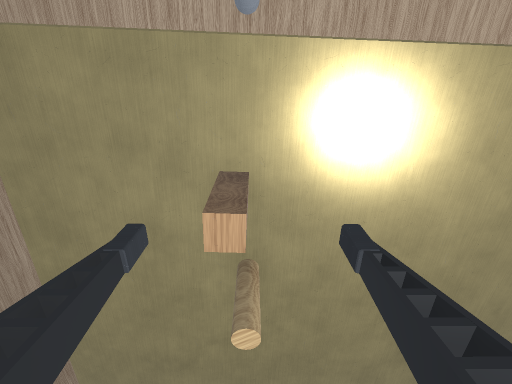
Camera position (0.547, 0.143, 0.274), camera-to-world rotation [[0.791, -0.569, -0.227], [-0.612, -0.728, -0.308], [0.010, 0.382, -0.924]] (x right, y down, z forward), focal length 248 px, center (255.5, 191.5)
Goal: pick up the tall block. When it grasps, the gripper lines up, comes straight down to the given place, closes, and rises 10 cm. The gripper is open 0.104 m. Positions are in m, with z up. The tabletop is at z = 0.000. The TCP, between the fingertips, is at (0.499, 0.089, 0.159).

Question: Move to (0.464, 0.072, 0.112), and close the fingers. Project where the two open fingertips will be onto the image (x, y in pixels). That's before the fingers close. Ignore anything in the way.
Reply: (156, 240) and (292, 240)

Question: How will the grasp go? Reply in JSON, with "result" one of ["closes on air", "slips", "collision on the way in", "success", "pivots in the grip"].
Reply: {"result": "closes on air"}

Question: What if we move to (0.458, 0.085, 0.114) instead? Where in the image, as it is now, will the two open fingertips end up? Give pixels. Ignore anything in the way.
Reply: (136, 233) and (276, 234)

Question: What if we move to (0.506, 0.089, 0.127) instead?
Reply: (174, 201) and (334, 202)

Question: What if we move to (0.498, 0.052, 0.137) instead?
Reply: (200, 254) and (355, 254)

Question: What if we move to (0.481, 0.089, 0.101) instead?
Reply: (160, 206) and (295, 206)

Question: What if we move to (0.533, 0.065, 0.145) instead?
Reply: (226, 217) and (403, 218)

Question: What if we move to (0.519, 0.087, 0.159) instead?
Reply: (176, 216) and (374, 217)

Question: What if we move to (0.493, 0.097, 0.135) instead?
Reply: (145, 210) and (312, 211)

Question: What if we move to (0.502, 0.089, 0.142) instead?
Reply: (161, 216) and (335, 217)
